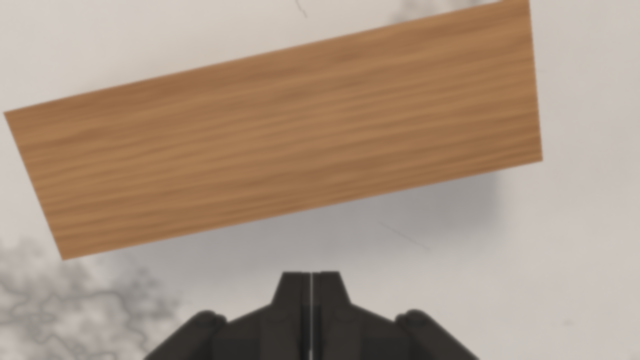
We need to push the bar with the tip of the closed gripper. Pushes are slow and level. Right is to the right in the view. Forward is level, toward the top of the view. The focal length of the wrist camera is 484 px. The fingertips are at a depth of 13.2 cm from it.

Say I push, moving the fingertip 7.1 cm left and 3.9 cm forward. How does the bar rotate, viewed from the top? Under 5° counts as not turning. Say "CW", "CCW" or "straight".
CW

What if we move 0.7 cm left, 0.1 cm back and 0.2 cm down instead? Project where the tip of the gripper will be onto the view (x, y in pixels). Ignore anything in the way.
(284, 300)

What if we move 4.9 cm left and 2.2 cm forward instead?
(121, 228)

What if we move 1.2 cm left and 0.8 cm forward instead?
(267, 276)
